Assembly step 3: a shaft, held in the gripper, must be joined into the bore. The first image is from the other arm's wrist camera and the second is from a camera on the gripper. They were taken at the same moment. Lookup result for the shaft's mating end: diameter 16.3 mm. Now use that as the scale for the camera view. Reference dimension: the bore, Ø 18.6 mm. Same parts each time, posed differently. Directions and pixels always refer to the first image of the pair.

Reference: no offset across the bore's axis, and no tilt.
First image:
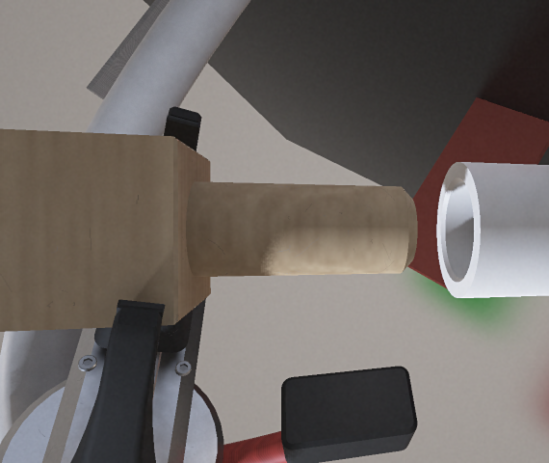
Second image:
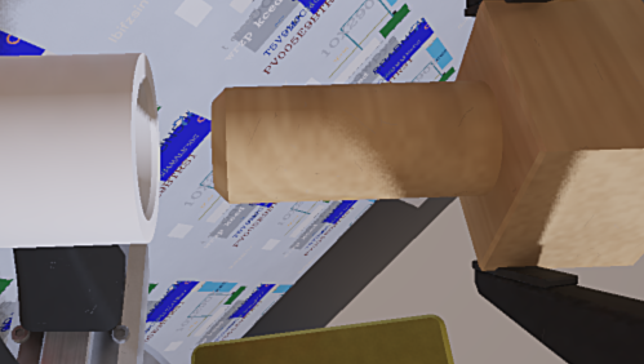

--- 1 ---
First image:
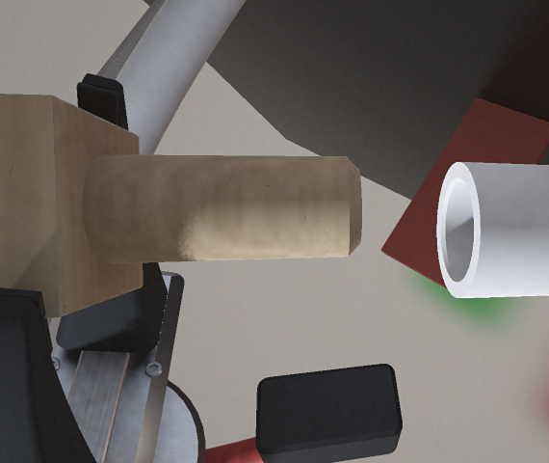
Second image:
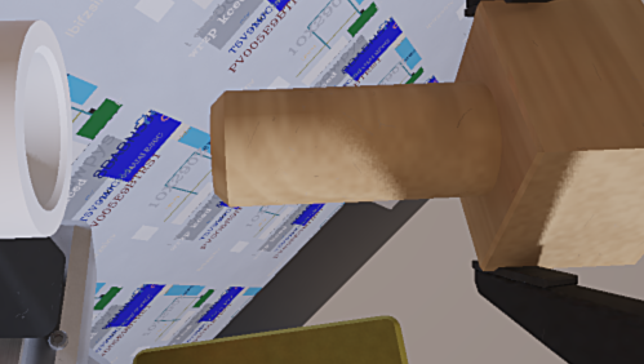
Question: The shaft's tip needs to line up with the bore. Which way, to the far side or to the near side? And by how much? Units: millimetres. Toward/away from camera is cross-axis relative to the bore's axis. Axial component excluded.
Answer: 9.6 mm to the far side
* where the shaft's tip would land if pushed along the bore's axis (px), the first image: (473, 208)

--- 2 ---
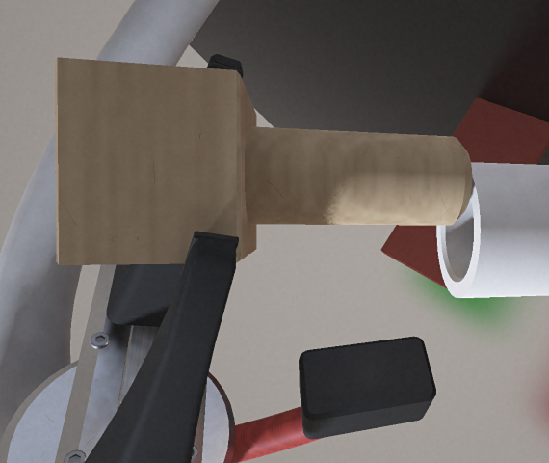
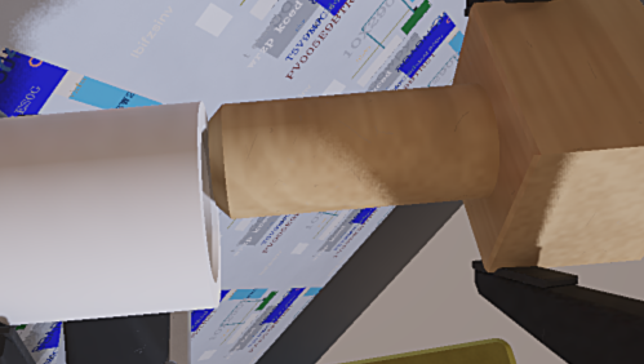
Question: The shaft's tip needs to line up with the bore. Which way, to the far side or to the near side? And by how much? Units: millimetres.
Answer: 2.9 mm to the far side
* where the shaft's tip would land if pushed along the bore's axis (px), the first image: (461, 181)
